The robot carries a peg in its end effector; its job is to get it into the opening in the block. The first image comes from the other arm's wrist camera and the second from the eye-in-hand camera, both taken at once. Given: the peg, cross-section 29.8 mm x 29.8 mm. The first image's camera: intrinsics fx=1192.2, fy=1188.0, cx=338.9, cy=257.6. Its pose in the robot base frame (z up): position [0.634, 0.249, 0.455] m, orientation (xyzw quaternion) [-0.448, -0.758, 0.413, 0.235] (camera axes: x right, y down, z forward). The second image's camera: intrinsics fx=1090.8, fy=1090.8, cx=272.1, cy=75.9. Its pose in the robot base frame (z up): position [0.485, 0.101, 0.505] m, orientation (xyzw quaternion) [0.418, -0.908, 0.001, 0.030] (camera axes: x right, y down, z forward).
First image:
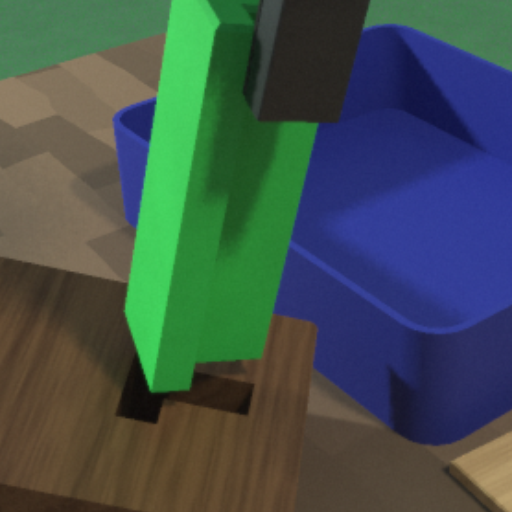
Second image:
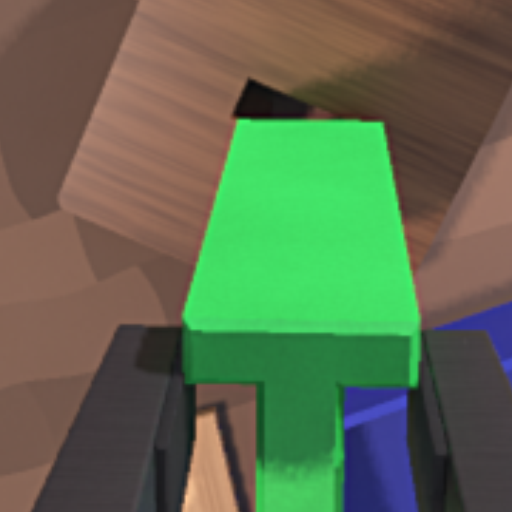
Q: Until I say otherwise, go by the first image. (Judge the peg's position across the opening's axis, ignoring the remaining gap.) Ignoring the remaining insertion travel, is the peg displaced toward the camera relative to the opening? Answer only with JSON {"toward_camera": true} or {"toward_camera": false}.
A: {"toward_camera": false}
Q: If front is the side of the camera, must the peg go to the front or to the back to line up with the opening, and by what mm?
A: To the front, 5.8 mm.
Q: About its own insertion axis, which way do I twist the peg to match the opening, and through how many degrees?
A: Clockwise, through 24 degrees.
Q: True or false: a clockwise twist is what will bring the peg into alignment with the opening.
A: True
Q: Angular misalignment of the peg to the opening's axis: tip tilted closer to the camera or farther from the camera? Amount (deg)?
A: 0°
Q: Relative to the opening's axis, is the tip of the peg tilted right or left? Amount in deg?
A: 0°
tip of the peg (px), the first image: (196, 350)
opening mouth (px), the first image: (190, 387)
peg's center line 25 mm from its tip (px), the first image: (212, 269)
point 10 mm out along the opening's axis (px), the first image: (196, 355)
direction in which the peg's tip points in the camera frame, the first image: [-0.22, 0.80, 0.55]
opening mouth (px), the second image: (284, 167)
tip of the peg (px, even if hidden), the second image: (309, 187)
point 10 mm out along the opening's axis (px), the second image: (283, 182)
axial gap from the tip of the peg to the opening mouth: 6.9 mm
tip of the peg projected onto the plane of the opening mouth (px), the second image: (309, 176)
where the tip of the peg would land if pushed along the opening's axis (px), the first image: (192, 371)
